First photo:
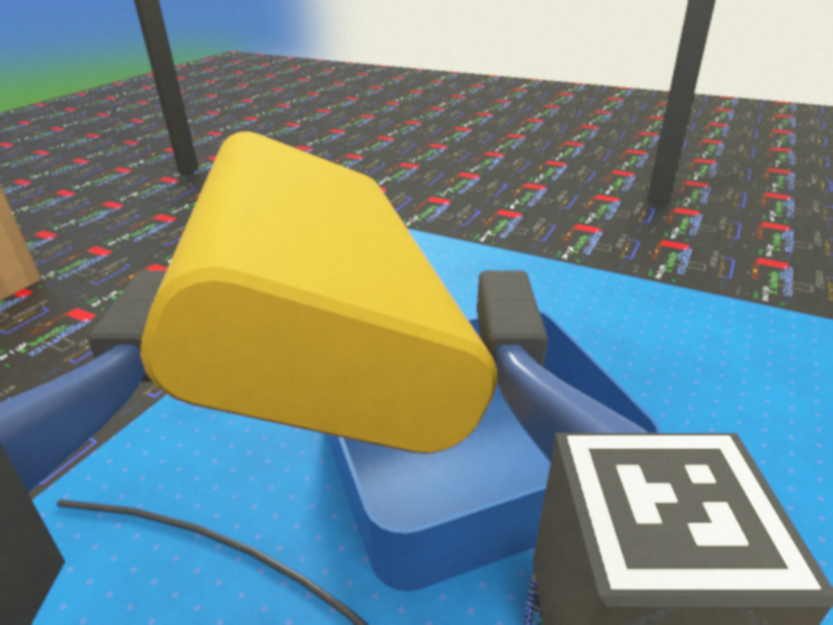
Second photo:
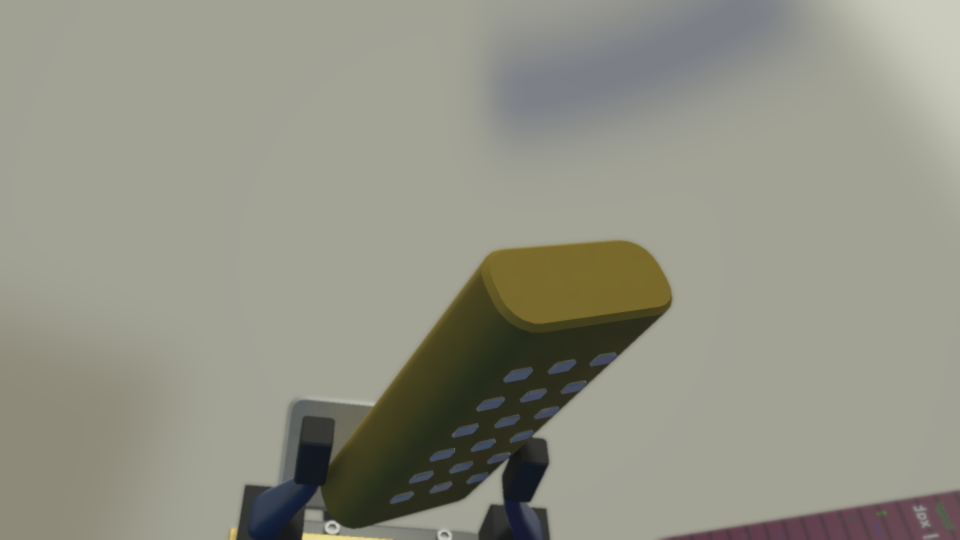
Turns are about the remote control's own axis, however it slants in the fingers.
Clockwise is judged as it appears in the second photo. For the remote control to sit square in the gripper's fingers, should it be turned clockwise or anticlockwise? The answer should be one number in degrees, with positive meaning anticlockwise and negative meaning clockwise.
-24
